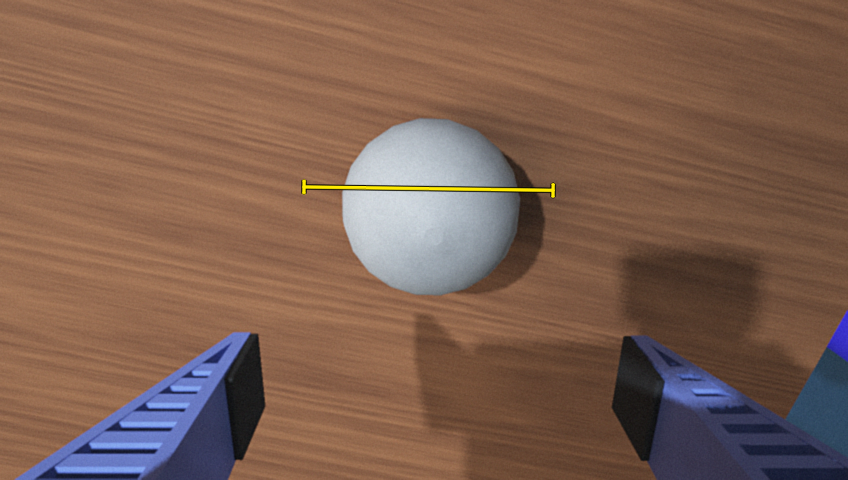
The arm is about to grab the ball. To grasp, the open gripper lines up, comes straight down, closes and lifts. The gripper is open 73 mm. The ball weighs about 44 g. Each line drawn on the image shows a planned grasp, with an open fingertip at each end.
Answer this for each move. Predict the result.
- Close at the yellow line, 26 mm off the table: It's held firmly, and lifts cleanly.
